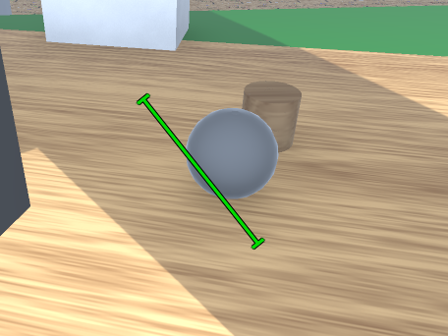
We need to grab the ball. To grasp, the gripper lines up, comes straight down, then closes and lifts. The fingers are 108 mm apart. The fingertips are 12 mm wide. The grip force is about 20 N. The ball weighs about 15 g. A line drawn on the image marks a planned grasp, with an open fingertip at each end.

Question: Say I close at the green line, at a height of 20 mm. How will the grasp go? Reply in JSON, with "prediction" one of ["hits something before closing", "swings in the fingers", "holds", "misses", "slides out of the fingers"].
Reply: {"prediction": "slides out of the fingers"}
